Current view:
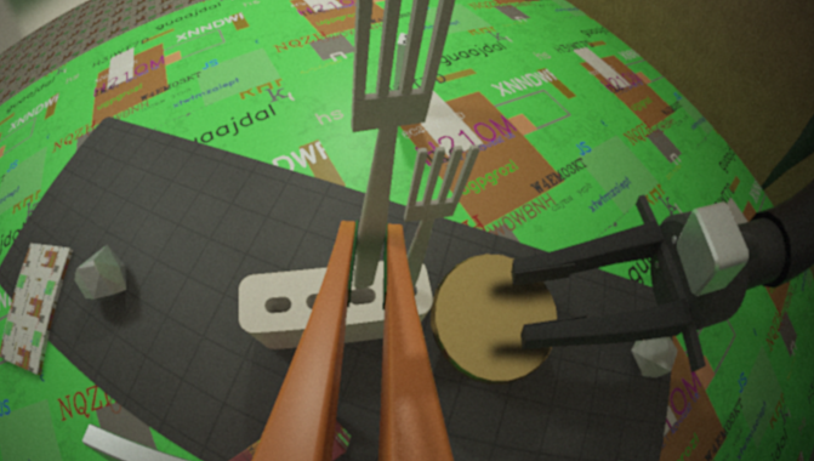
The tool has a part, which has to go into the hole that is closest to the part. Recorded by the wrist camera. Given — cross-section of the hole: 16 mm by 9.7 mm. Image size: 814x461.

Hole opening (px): (362, 296)
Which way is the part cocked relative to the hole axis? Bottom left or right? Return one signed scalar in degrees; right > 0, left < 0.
-2
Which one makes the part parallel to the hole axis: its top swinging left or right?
Left
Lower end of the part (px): (363, 285)
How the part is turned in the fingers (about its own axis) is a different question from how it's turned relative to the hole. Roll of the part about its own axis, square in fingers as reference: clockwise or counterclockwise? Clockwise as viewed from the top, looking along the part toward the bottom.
Counterclockwise
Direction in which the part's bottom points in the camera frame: [-0.06, 0.51, 0.86]
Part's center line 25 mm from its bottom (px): (366, 268)
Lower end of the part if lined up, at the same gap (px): (362, 286)
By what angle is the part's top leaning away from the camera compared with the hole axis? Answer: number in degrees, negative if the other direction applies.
-1
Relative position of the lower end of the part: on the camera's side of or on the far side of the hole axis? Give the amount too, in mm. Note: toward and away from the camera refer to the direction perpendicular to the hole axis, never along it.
0 mm
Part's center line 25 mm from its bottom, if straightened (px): (363, 267)
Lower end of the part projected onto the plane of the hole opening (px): (363, 295)
